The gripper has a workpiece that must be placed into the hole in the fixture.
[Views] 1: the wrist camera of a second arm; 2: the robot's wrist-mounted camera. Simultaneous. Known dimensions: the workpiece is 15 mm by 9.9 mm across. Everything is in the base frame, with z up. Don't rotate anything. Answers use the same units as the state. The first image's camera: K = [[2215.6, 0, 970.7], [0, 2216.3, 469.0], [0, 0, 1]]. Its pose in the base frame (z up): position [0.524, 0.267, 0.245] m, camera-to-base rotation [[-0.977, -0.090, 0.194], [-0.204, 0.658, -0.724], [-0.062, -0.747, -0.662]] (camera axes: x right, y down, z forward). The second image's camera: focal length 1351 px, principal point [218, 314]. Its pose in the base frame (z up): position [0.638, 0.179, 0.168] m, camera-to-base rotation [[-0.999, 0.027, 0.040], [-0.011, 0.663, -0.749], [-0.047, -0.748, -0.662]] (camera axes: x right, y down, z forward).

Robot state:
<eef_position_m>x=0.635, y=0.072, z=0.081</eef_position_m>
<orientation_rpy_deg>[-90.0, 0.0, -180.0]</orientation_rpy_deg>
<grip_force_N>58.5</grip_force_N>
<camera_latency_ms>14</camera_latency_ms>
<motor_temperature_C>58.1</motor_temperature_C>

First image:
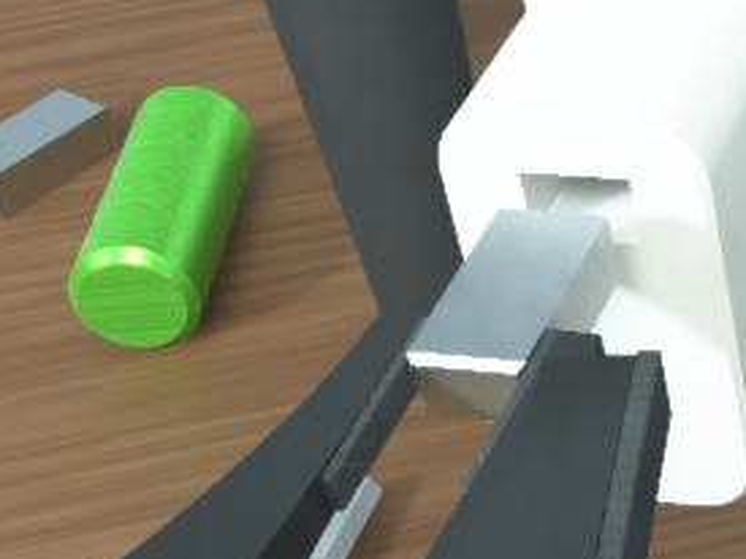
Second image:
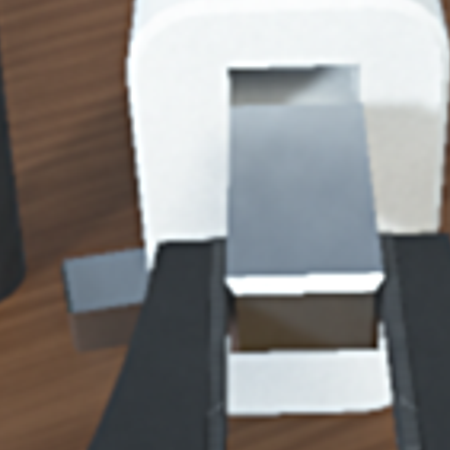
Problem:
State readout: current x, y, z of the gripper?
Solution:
x=0.635, y=0.072, z=0.081
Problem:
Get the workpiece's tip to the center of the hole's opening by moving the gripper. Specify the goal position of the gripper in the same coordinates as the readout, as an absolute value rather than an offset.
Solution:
x=0.635, y=0.065, z=0.081
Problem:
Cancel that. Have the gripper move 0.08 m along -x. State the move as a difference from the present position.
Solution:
x=-0.080, y=0.000, z=0.000
